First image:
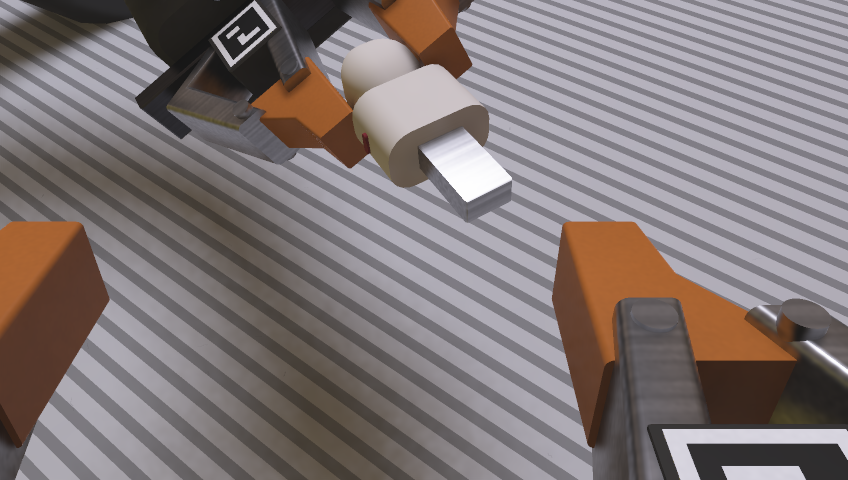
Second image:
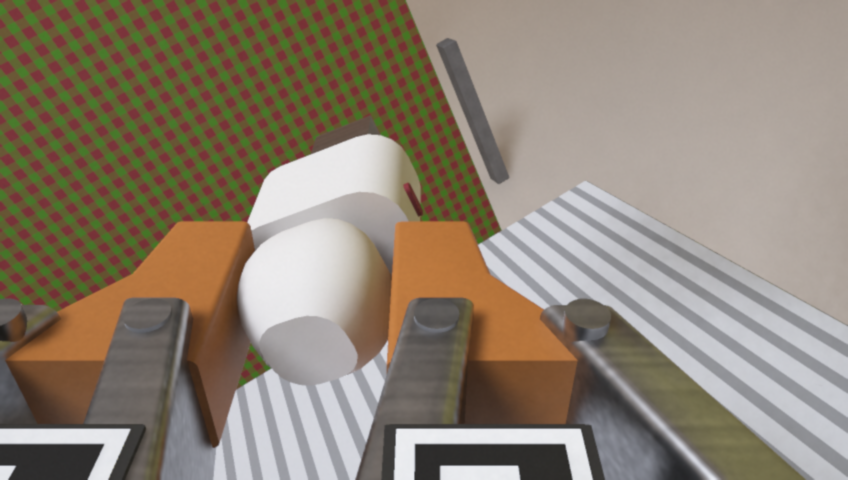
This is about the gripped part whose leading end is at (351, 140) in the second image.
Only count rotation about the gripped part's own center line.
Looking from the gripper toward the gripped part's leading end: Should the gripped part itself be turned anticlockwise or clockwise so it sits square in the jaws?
Clockwise

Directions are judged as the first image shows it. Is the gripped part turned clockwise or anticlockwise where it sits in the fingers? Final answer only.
Clockwise
